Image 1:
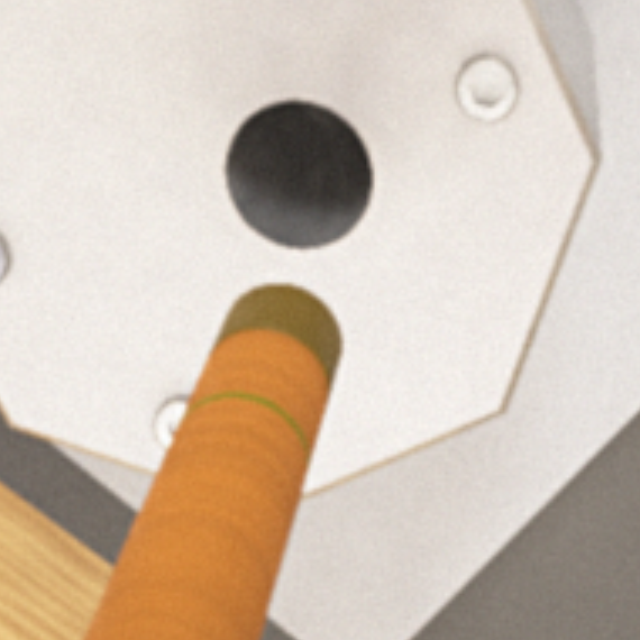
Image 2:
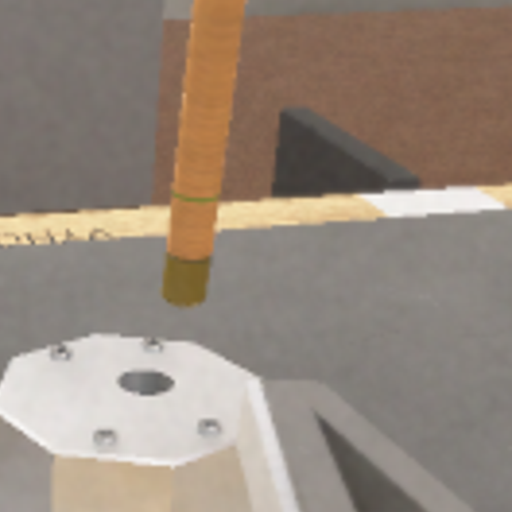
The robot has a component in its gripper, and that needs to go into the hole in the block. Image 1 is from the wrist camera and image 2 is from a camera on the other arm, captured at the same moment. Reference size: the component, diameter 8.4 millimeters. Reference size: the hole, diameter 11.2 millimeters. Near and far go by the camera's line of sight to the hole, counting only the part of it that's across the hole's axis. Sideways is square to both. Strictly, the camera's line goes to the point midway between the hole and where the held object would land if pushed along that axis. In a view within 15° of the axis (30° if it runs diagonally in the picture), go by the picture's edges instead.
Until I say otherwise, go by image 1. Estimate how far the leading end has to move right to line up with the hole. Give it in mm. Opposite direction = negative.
-3.3

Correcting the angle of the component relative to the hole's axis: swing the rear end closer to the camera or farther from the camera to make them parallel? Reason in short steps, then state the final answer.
Leading end at [284, 336]
30 mm back along its center line: [216, 522]
If it were straight, that would be at [224, 497]
The difference has a component of 26.0 px farther from the camera
At about 16.17 px/mm, that's 26.0 / 16.17 = 1.6 mm
Its rear end leans asin(1.6 / 30) = 3° that way, so its leading end points closer to the camera
Answer: closer

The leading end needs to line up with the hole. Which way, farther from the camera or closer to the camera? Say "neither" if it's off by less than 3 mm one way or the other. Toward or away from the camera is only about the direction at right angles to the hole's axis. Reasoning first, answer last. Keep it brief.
Image 1: leading end at [284, 336], hole at [299, 176]
Image 2: leading end at [183, 300], hole at [145, 382]
Let g be the gap along the axis, d the offset away from image 1's camera, and s the offset to the right in image 1
s ≈ 3.3 mm
In image 1 it looks 10.1 mm out along the axis: 0.26 g + 0.97 d - 0.04 s = 10.1
In image 2 it looks 15.6 mm out along the axis: 0.9 g - 0.36 d + 0.26 s = 15.6
Solving: g = 18.6 mm, d = 5.6 mm
Answer: closer
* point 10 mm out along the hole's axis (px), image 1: [284, 210]
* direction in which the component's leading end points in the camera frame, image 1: [0.00, -0.53, 0.85]
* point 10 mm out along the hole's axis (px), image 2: [148, 335]
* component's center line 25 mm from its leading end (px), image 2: [198, 171]
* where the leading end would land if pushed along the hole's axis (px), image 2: [176, 389]
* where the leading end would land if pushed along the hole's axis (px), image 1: [312, 261]

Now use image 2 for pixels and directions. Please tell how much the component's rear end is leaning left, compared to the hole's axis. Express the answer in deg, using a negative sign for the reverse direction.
-2
